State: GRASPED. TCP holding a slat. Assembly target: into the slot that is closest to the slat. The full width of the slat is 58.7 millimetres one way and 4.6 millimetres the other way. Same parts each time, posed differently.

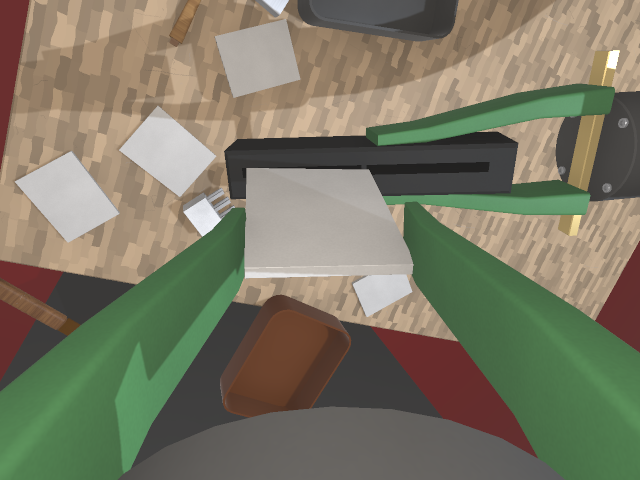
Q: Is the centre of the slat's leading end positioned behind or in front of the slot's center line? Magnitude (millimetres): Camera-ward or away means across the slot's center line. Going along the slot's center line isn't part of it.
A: in front, 2 mm

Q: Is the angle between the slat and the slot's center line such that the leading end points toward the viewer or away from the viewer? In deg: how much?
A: toward, 8 degrees

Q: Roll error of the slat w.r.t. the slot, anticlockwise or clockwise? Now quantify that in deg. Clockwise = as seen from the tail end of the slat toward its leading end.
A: clockwise, 6 degrees
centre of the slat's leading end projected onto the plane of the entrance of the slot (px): (309, 169)
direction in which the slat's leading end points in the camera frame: [-0.13, -0.58, 0.80]

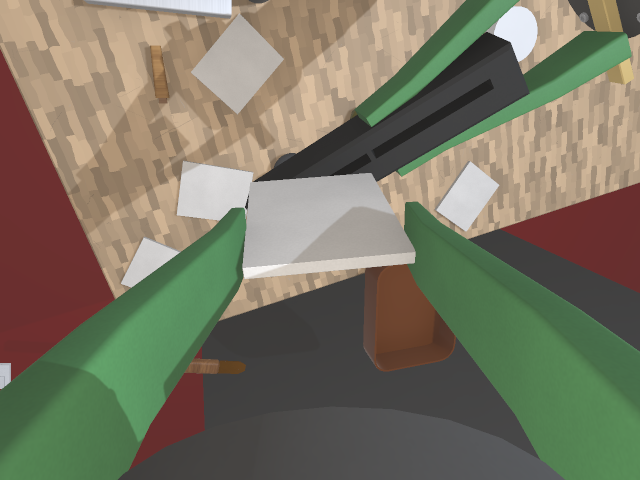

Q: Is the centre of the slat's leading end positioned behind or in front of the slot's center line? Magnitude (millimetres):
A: in front, 5 mm

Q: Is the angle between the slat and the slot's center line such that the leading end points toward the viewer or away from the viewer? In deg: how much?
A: away, 3 degrees

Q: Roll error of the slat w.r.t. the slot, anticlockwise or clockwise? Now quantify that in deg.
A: clockwise, 31 degrees
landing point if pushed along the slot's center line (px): (311, 179)
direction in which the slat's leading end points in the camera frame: [-0.11, -0.50, 0.86]

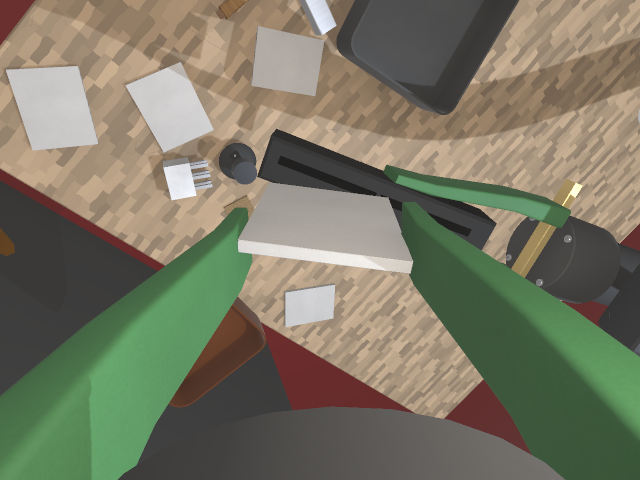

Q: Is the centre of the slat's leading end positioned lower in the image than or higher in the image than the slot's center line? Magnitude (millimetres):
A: 0 mm

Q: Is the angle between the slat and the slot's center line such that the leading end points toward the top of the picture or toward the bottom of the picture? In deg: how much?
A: up, 1 degree

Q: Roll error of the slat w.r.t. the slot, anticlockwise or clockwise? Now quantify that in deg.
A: anticlockwise, 14 degrees
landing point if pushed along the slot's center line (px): (327, 178)
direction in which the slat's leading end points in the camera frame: [0.03, -0.38, 0.92]

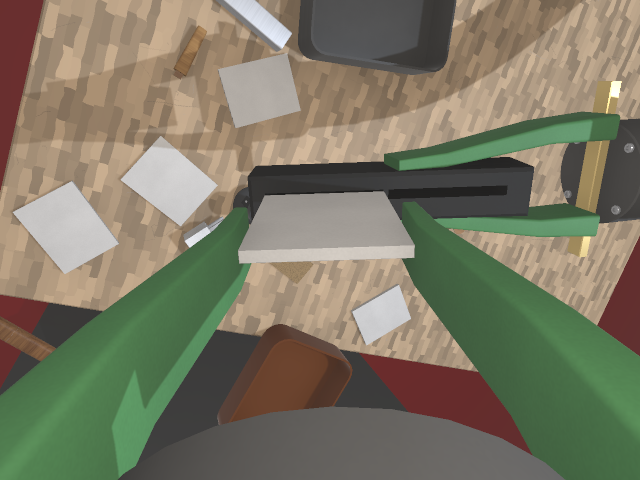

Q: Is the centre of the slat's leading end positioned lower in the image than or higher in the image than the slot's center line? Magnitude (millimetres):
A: 0 mm

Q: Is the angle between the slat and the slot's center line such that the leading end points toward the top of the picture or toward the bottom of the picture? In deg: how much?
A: 0 degrees

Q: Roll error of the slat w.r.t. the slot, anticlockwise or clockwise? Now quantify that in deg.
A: 0 degrees
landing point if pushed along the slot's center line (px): (324, 196)
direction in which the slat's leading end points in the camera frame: [0.00, -0.35, 0.94]

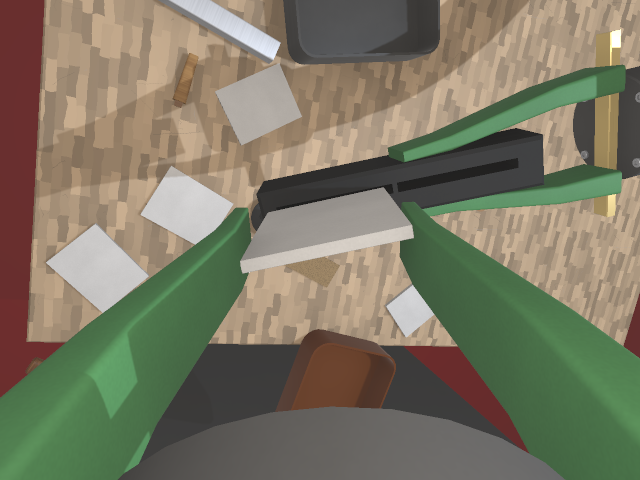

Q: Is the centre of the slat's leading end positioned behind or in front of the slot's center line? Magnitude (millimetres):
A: behind, 1 mm

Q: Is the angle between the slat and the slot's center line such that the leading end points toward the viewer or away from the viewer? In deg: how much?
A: away, 4 degrees

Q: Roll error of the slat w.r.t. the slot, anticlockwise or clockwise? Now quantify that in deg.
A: anticlockwise, 1 degree
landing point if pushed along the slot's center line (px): (326, 203)
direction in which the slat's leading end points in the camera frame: [0.02, -0.29, 0.96]
